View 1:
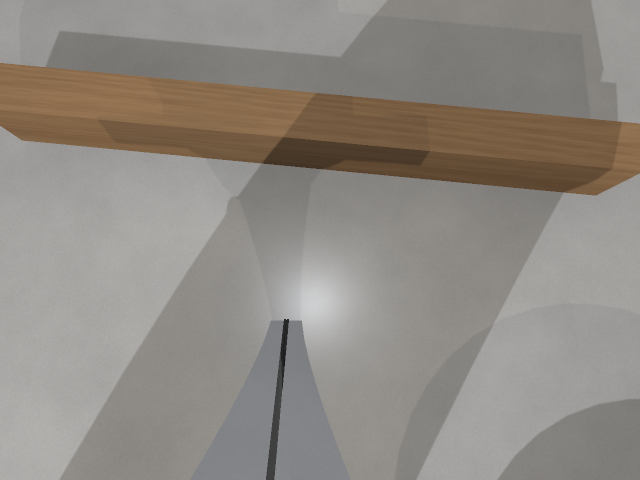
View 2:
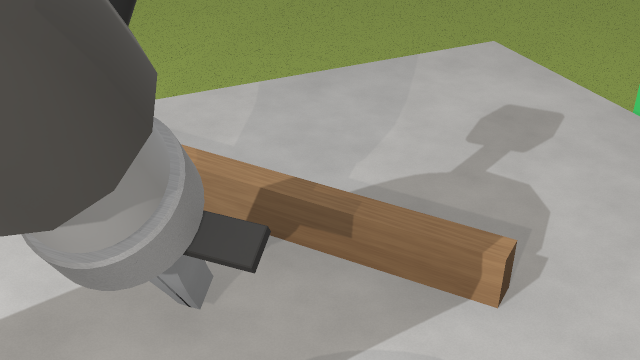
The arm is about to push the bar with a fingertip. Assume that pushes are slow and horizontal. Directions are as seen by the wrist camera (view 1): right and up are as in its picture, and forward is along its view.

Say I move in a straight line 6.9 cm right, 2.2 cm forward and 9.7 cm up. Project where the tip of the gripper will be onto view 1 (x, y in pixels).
(454, 96)

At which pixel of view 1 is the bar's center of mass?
(309, 132)

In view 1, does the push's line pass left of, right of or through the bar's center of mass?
Right of it

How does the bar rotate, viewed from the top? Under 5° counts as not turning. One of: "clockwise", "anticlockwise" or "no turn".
anticlockwise
